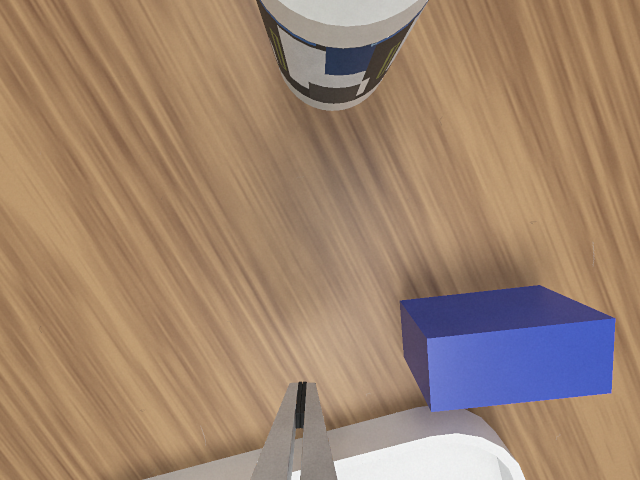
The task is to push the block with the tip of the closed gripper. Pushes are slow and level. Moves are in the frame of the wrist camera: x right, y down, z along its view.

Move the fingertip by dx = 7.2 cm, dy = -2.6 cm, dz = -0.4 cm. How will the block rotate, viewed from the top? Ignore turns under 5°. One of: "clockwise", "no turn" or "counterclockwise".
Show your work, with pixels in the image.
The push goes from (302, 387) to (448, 340).
In the image, it goes mostly right.
The center of mass is at (492, 340). Projected to the push's height, it's at (510, 357).
The push's line passes above the center of mass.
Pushing right, above the center of mass, turns it clockwise.
Answer: clockwise
